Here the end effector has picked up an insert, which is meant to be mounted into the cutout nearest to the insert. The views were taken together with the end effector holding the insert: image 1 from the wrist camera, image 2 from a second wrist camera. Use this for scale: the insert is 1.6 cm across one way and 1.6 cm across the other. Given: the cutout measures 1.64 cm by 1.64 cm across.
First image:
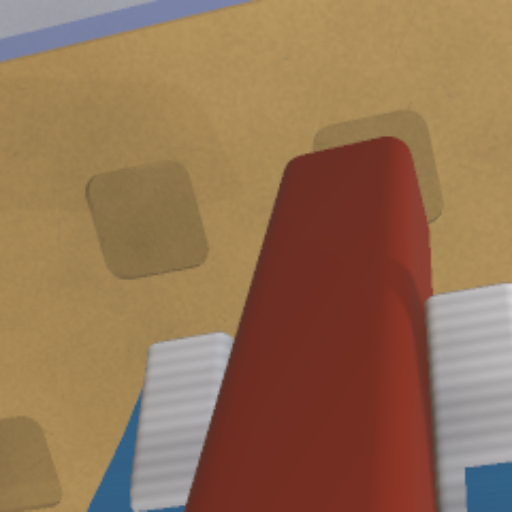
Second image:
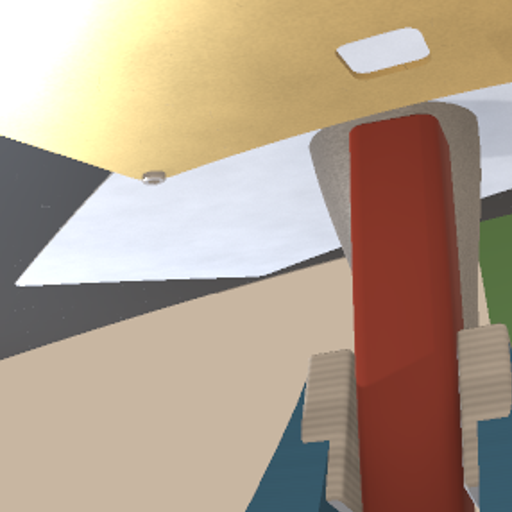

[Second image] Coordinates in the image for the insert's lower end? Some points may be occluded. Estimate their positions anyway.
[400, 138]

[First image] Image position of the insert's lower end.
[357, 204]

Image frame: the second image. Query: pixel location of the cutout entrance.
[385, 55]

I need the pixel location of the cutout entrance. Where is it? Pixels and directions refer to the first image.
[377, 175]

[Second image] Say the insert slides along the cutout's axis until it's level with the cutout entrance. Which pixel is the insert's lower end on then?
[386, 55]

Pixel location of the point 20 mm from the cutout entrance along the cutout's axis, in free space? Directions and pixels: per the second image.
[402, 149]

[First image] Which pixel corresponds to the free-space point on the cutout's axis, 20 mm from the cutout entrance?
[355, 208]

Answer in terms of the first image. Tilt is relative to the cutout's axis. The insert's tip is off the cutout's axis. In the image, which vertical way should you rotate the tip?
Down

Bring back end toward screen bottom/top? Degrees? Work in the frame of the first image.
Toward screen top, 8°

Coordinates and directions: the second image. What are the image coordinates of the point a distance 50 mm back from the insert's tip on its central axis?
[416, 419]

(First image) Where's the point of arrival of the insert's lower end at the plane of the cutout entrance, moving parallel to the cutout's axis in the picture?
[376, 175]

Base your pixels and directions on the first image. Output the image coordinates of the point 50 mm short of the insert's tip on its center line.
[332, 433]

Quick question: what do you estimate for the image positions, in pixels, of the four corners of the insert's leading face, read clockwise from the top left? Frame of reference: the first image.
[282, 161], [403, 134], [429, 246], [314, 270]

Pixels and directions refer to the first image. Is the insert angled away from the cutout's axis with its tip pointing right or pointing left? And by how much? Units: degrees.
Left, 6°

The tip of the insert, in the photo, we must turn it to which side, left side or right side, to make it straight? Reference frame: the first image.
right
